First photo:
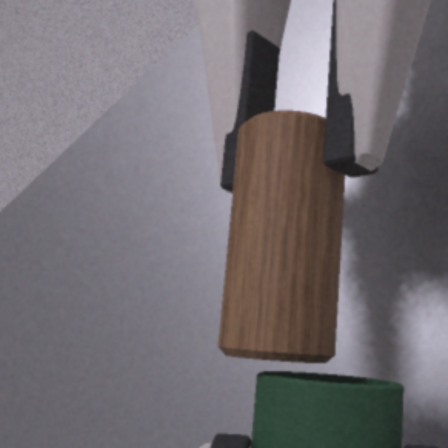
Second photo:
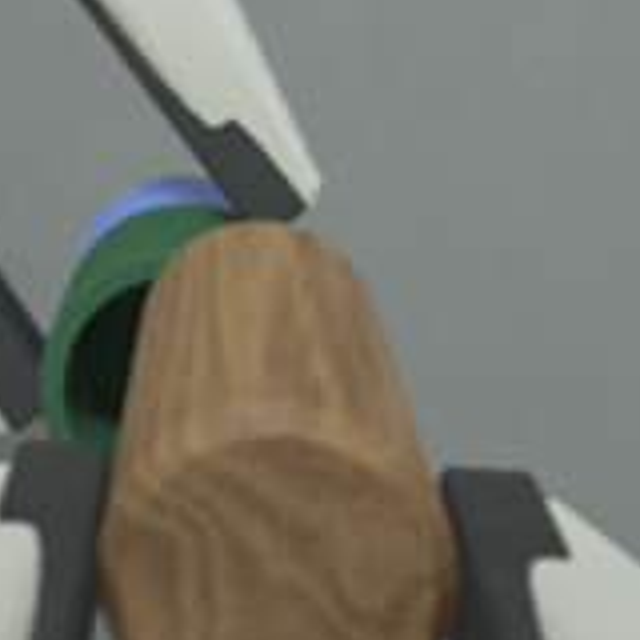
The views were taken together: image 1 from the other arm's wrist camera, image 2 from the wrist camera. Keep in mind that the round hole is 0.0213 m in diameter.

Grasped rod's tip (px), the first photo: [275, 359]
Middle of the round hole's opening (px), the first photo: [329, 377]
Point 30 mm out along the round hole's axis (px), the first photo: [339, 214]
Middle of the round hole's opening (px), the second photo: [178, 390]
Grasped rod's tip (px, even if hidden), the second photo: [259, 332]
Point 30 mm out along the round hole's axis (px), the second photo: [161, 555]
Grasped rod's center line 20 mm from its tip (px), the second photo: [265, 423]
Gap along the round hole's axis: 3 mm
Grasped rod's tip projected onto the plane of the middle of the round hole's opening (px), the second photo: [258, 323]
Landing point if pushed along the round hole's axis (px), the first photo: [274, 373]
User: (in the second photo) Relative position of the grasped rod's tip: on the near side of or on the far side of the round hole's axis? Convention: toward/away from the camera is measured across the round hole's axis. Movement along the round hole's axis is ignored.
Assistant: Near side
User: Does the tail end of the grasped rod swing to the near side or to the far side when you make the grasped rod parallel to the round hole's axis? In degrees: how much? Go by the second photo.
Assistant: 0°
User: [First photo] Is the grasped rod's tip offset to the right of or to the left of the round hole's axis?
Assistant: Left
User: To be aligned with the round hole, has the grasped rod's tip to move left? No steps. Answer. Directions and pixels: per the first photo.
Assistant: No
